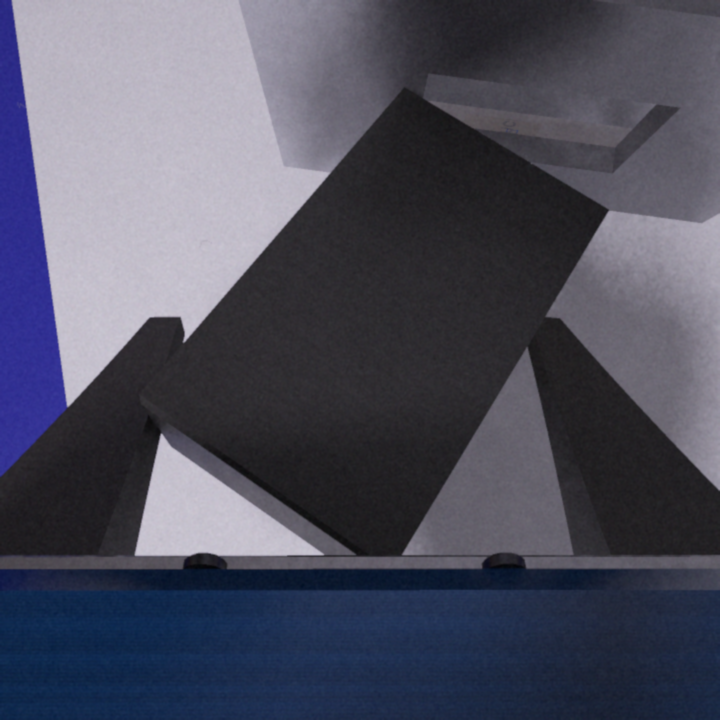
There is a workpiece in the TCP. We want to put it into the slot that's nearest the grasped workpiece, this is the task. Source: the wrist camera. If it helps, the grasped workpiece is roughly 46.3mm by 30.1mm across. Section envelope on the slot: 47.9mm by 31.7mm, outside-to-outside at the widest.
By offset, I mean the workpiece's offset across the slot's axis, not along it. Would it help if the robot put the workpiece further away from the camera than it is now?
No
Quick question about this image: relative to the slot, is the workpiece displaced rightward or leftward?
It's displaced leftward.
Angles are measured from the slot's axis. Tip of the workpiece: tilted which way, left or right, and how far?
22° to the right
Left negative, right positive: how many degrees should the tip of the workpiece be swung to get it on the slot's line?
-22°
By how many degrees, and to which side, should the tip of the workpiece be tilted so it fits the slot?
22° to the left
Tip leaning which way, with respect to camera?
Away from the camera.
